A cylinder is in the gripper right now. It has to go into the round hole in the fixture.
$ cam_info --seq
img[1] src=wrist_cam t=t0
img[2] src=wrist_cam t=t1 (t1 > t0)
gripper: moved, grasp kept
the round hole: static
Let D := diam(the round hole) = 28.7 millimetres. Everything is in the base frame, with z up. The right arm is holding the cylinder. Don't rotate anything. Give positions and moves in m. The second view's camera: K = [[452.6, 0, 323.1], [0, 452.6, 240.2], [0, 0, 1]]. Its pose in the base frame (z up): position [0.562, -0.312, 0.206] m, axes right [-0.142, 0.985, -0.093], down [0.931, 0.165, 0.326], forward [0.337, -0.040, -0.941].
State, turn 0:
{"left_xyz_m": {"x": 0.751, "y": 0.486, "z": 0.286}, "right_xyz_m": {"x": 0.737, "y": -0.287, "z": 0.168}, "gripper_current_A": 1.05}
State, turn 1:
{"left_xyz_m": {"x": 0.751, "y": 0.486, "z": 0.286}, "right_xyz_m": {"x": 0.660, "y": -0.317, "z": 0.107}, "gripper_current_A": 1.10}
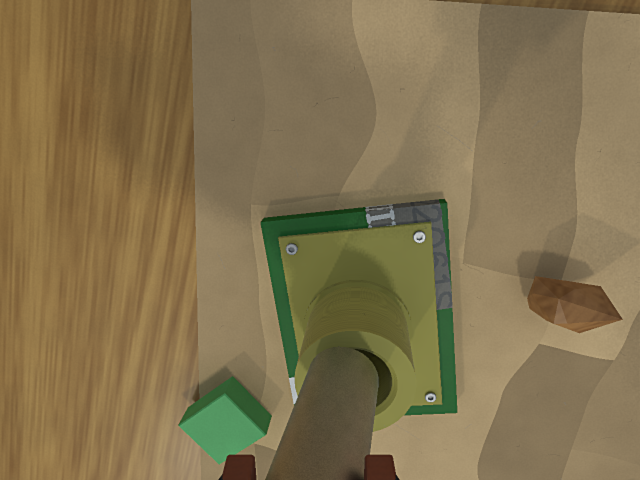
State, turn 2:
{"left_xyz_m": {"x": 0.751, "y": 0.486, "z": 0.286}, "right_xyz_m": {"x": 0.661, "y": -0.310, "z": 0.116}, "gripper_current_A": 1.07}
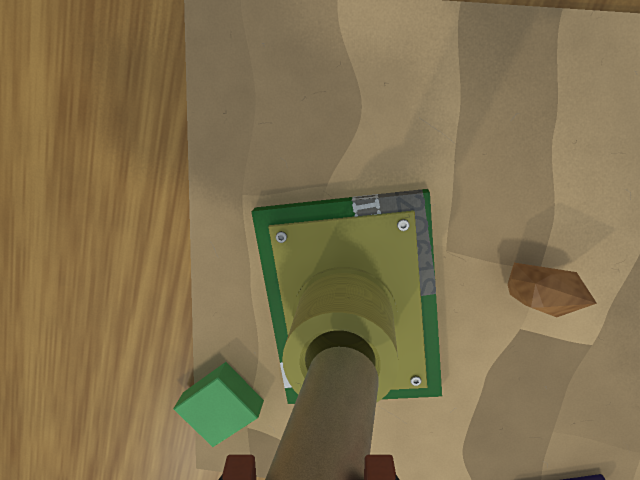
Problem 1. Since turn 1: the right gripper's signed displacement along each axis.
{"x": 0.001, "y": 0.007, "z": 0.009}

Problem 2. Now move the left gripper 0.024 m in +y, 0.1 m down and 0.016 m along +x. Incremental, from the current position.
{"x": 0.016, "y": 0.024, "z": -0.100}

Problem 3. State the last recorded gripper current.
1.07 A
